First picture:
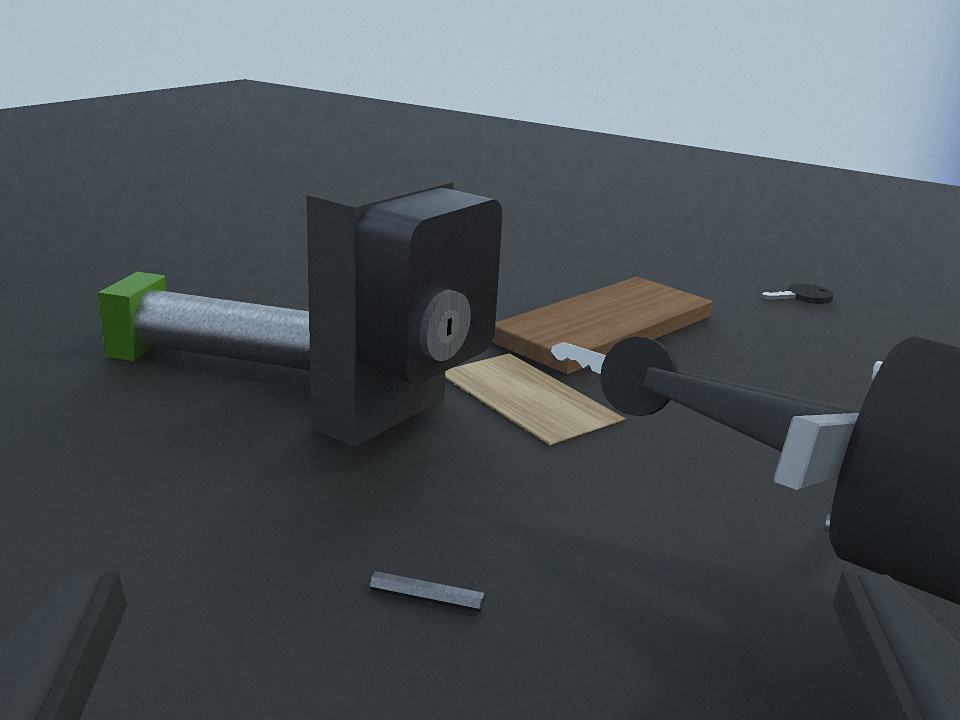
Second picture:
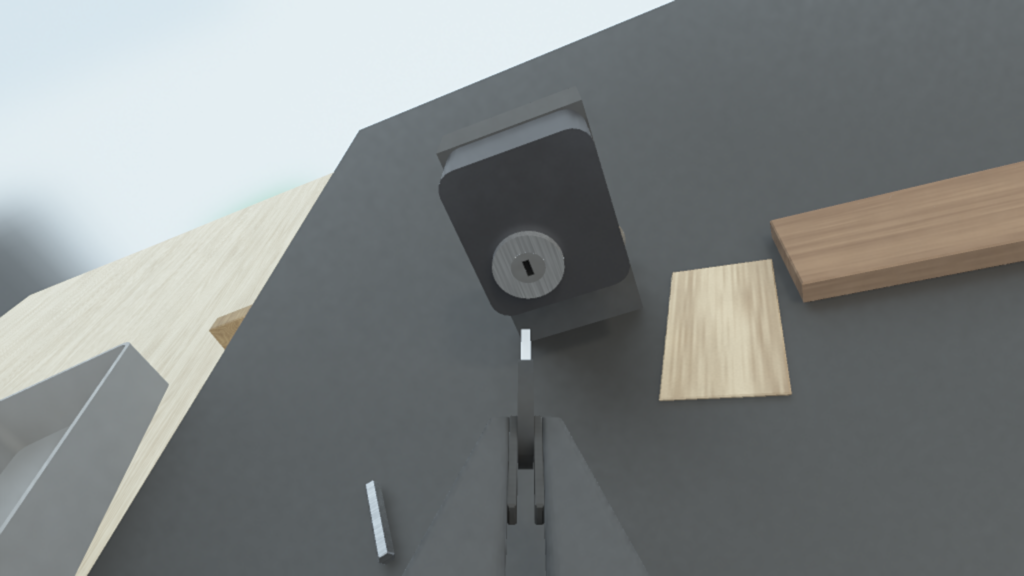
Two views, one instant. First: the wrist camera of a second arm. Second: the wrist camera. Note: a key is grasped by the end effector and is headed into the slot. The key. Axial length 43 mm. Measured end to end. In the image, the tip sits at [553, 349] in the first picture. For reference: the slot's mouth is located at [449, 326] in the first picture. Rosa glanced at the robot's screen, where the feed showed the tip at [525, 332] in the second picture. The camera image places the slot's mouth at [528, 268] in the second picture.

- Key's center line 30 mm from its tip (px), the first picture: [635, 375]
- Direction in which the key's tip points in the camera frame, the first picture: [-0.80, -0.28, 0.53]
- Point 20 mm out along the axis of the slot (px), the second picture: [529, 299]
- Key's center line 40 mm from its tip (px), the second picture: [525, 444]
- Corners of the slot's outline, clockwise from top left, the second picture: [521, 261], [528, 259], [534, 274], [527, 276]
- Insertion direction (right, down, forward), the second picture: [-0.02, -0.53, 0.85]
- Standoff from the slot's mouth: 42 mm
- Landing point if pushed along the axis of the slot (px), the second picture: [523, 258]
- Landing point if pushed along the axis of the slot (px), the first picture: [449, 315]

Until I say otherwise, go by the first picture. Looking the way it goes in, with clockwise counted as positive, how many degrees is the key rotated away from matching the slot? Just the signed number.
+19.9

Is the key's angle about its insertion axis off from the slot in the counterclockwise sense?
No.

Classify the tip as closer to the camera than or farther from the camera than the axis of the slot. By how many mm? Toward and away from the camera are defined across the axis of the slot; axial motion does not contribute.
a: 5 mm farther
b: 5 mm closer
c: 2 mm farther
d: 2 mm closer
d

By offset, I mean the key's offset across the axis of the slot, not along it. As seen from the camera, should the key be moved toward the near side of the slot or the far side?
far

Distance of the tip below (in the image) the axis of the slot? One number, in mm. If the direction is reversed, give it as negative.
-4

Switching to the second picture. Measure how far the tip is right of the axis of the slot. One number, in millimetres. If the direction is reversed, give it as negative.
-1
